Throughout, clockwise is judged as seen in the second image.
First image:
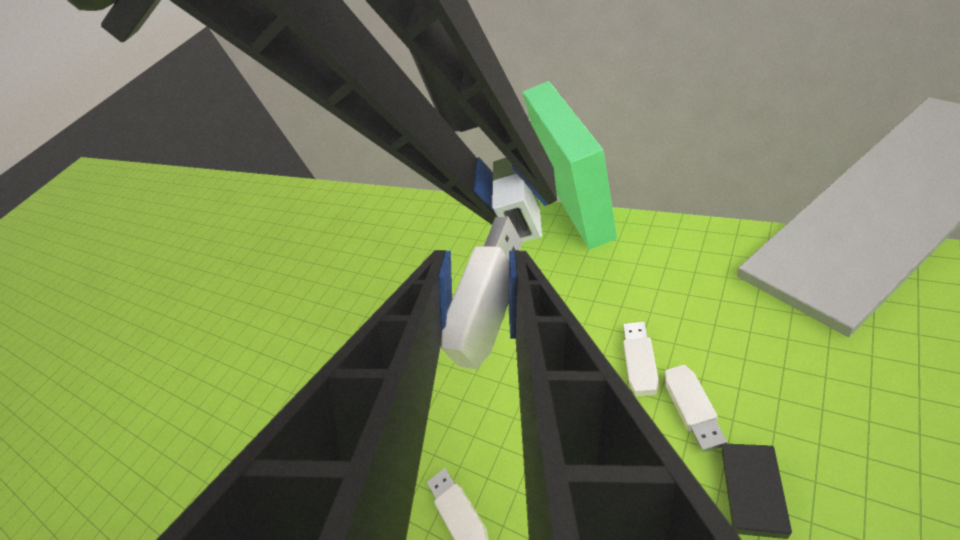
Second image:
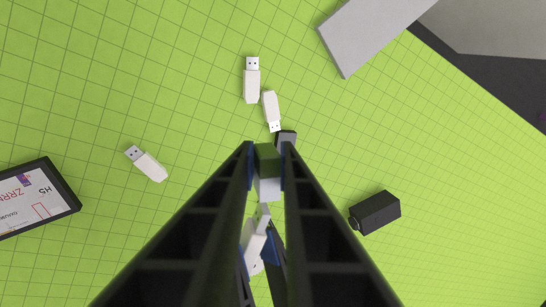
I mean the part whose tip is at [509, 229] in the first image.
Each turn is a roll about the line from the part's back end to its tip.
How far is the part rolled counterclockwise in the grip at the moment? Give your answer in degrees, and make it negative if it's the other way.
-24
